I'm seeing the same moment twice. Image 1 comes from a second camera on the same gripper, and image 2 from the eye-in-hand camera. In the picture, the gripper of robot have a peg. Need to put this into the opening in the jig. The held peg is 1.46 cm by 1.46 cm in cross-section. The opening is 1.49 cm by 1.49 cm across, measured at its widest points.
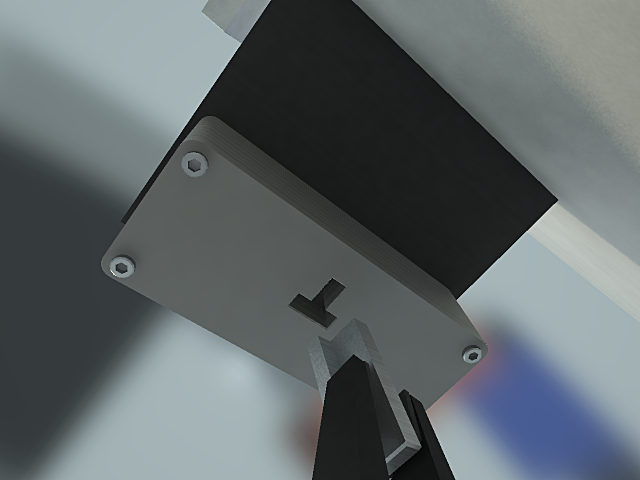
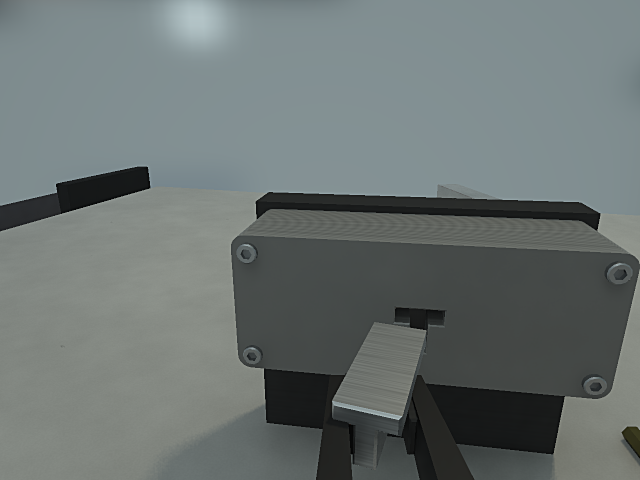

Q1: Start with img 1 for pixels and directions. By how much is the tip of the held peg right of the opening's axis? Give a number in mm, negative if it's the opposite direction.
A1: +3
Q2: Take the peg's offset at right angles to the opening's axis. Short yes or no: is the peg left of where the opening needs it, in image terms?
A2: No
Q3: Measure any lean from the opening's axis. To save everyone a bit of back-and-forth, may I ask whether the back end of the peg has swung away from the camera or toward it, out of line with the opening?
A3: Away
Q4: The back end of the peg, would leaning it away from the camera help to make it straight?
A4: No
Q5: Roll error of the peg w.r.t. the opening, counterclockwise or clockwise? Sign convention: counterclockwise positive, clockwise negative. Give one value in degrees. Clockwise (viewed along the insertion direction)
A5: 0
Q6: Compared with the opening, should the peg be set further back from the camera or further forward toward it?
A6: Further forward
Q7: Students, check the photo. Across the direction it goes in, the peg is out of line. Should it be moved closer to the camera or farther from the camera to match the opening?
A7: Closer
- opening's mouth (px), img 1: (323, 300)
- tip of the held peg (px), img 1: (342, 336)
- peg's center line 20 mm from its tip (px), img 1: (363, 394)
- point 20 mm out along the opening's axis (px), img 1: (331, 342)
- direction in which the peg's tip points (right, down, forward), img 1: [-0.23, -0.53, 0.82]
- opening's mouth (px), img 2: (418, 331)
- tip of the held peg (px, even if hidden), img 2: (399, 348)
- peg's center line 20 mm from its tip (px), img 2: (384, 388)
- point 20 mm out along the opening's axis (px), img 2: (421, 368)
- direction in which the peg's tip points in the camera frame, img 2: [0.33, -0.27, 0.90]
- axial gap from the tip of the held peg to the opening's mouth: 12 mm
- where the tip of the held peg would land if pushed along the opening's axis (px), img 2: (399, 327)
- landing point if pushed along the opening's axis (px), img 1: (336, 312)
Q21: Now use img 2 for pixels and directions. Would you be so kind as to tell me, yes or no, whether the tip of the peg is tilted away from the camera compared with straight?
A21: Yes
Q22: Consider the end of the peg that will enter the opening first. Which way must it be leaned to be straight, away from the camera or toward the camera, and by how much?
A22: Toward the camera, 2°
